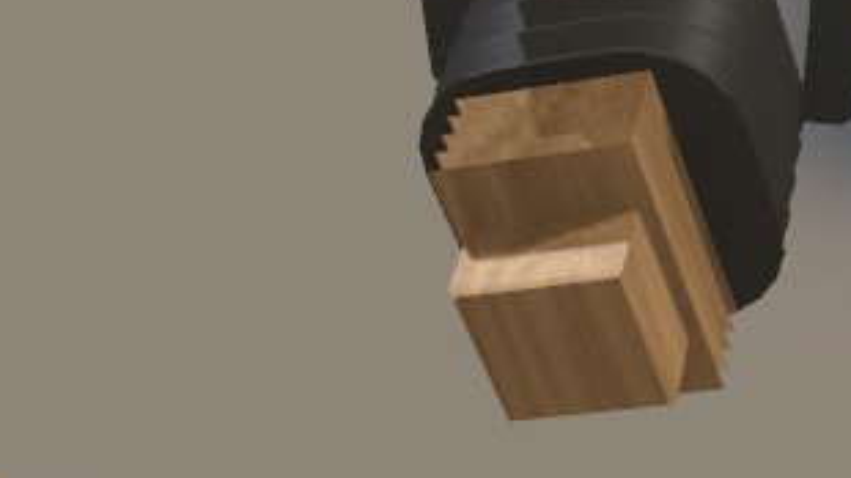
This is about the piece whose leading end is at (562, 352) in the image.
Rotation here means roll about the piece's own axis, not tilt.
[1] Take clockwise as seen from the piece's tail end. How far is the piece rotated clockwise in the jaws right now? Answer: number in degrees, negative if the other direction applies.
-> 17
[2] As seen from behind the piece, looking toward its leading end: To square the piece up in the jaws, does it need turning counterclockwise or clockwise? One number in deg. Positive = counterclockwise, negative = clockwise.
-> 17
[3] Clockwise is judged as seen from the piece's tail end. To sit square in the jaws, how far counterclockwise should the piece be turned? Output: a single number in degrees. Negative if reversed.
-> 17
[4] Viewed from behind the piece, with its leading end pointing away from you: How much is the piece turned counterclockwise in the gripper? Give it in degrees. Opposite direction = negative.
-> -17
